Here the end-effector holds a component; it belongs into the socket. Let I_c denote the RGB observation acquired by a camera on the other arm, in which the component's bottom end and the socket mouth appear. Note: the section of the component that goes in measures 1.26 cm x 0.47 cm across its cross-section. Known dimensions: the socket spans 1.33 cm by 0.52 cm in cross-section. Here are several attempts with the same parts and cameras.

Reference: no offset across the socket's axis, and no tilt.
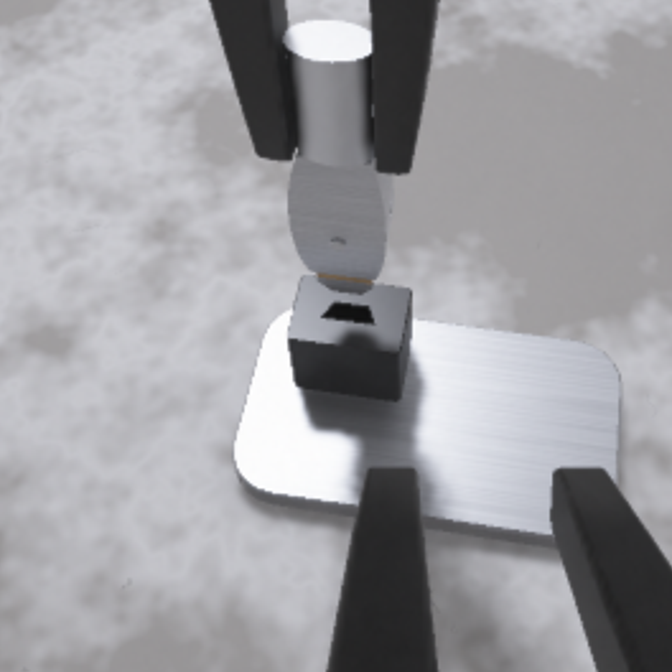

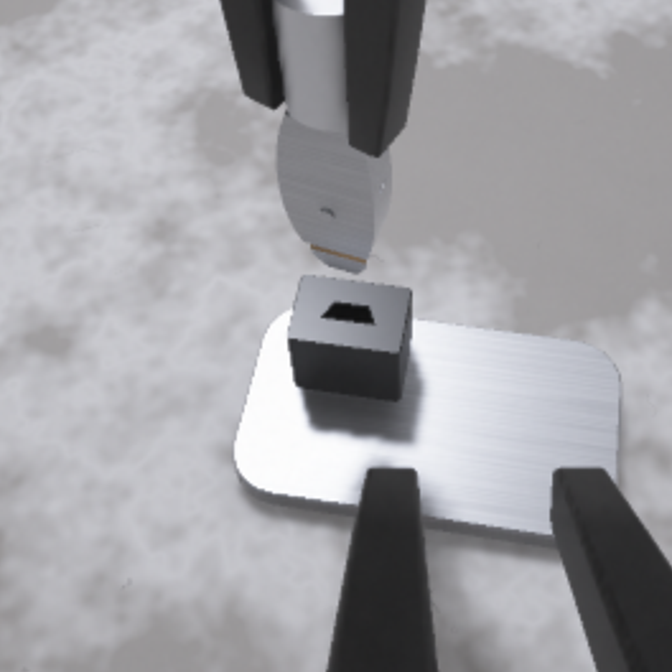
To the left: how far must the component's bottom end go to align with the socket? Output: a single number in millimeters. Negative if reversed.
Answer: -0.4
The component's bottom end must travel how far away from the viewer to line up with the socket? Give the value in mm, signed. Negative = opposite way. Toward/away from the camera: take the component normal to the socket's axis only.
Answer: 1.5
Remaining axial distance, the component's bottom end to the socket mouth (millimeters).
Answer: 20.7 mm

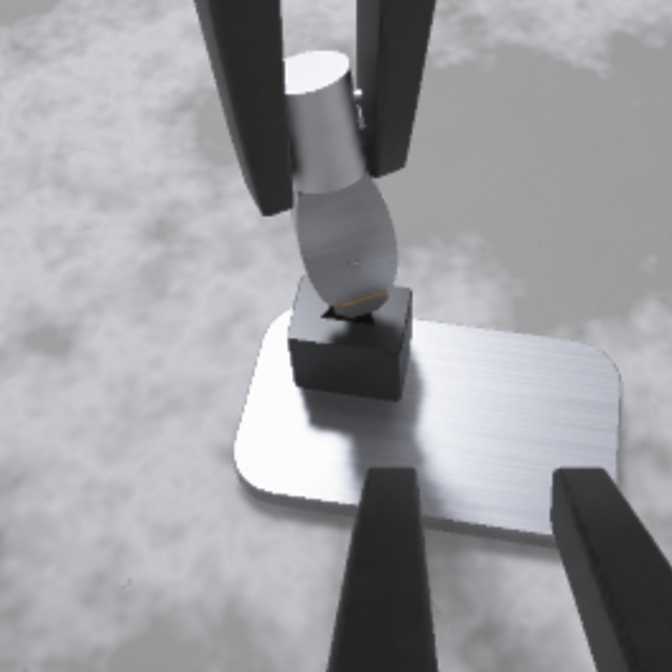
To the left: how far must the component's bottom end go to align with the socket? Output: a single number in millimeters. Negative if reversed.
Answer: 3.1
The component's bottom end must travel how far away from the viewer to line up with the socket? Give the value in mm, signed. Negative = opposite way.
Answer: 0.8
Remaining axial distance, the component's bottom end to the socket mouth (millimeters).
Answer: 2.0 mm

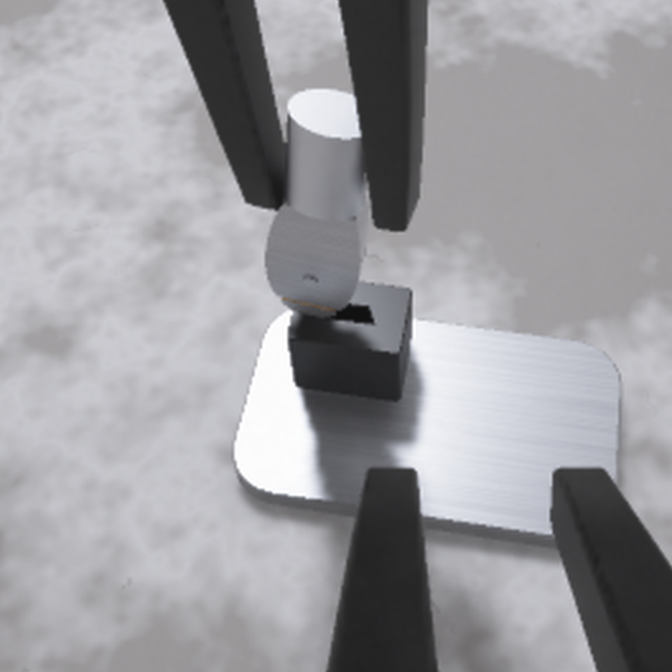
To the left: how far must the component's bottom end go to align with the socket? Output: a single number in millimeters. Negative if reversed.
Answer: -9.3
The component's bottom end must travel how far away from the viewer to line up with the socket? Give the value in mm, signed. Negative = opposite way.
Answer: -1.4
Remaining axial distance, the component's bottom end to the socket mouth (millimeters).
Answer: 0.7 mm

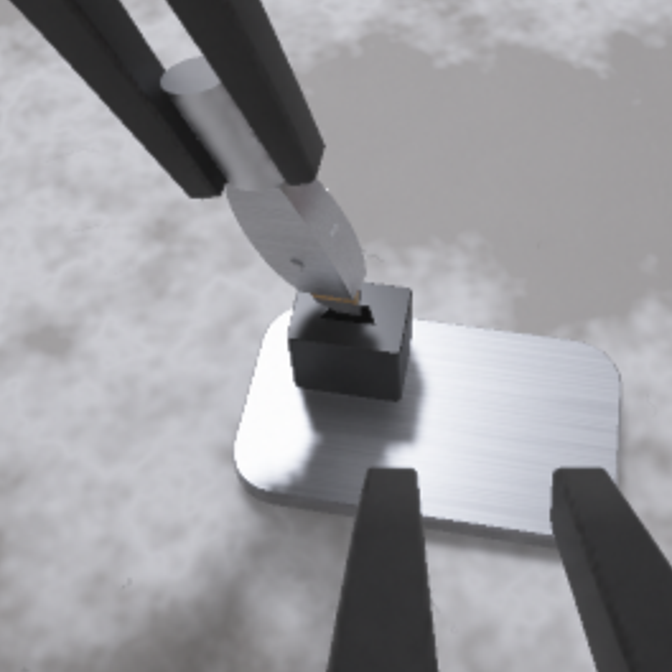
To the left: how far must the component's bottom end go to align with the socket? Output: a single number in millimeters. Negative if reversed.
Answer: 0.2
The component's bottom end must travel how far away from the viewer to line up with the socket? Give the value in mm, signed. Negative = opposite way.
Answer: 0.0
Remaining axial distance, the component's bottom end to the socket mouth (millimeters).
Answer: 1.4 mm

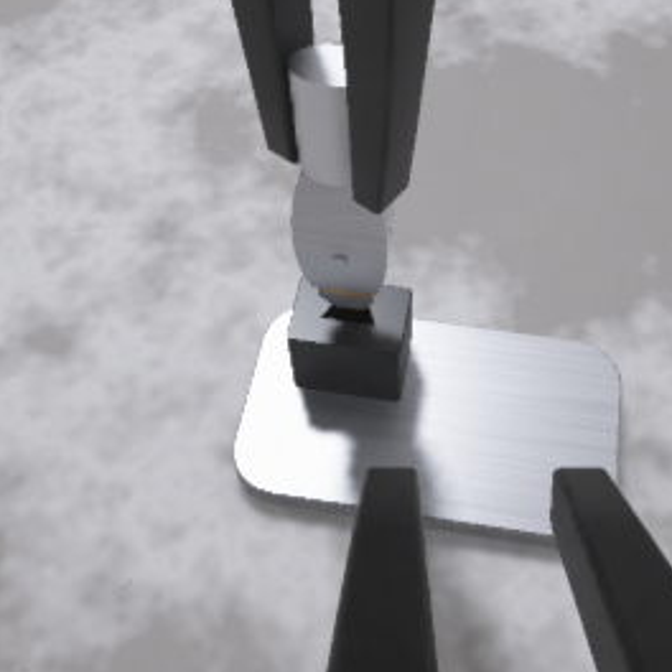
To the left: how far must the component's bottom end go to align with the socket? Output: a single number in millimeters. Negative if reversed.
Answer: 0.0
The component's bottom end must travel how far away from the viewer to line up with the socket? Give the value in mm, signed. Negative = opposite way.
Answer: 0.0
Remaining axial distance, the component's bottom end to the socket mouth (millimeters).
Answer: 4.1 mm

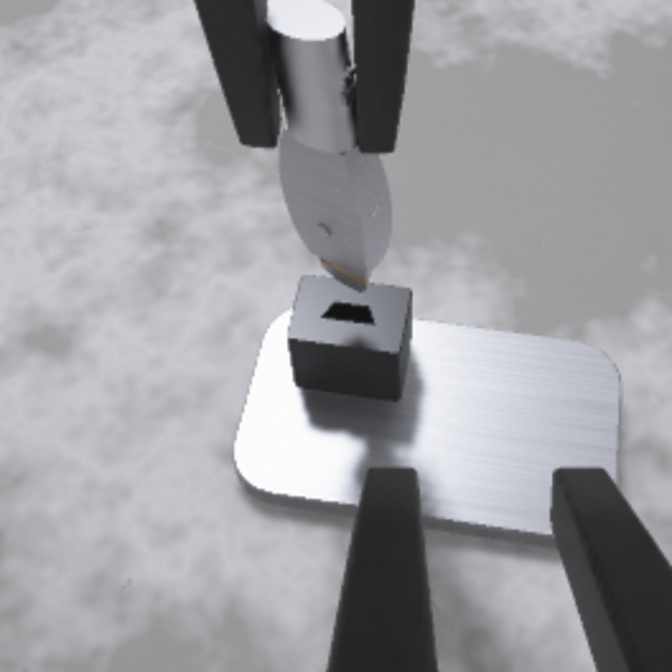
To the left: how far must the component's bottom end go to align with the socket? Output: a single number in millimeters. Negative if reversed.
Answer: 1.1
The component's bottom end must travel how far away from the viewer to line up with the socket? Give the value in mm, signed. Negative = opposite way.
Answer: 1.0
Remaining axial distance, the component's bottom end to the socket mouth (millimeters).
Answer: 13.3 mm

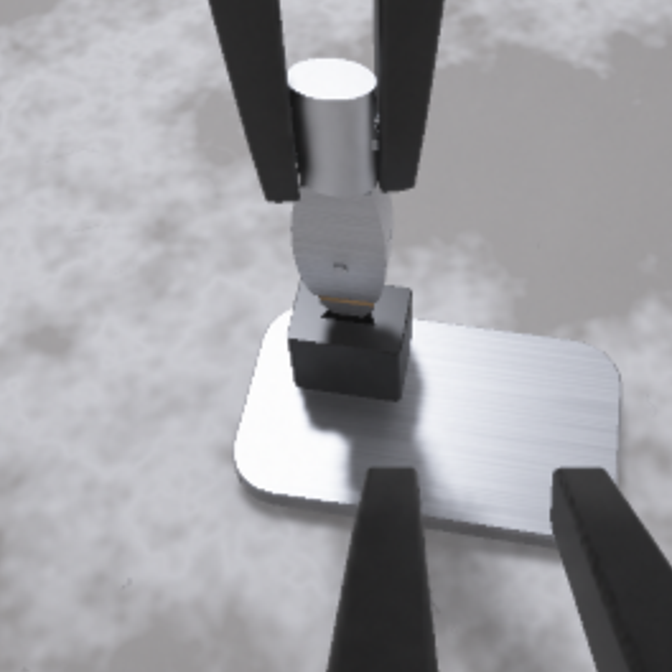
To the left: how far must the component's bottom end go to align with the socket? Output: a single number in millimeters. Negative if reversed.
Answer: 0.0
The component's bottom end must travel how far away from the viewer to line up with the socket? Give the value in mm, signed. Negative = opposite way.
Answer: 0.0
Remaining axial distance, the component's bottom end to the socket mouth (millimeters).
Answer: 0.9 mm
